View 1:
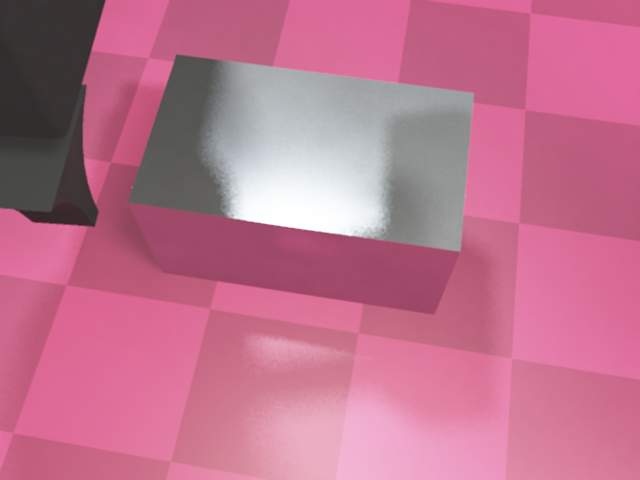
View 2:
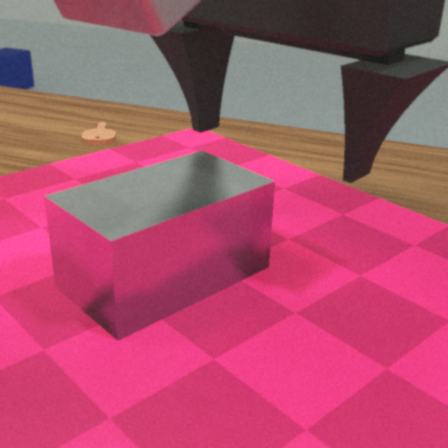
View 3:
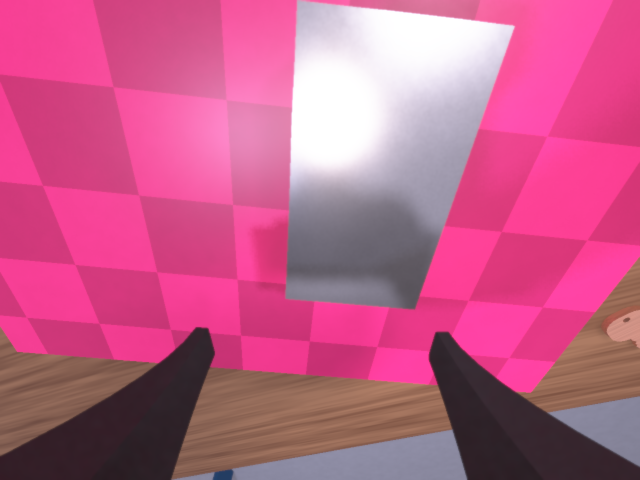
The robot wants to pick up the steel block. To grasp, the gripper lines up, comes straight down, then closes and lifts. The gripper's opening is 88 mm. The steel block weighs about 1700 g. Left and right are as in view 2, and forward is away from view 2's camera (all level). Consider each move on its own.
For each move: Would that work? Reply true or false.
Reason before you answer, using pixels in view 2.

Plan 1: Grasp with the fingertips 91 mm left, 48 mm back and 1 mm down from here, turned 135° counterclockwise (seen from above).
Open fingertips: (83, 151) and (40, 239)
Their height above the table: 52 mm
Way in: clear.
Between the pads: nothing. They close 5 mm short of it.
Answer: false

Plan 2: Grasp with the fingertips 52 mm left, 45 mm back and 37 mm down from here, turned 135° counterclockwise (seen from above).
Open fingertips: (166, 217) and (155, 321)
Their height above the table: 16 mm
Way in: a finger hits the steel block at (170, 160).
Answer: false
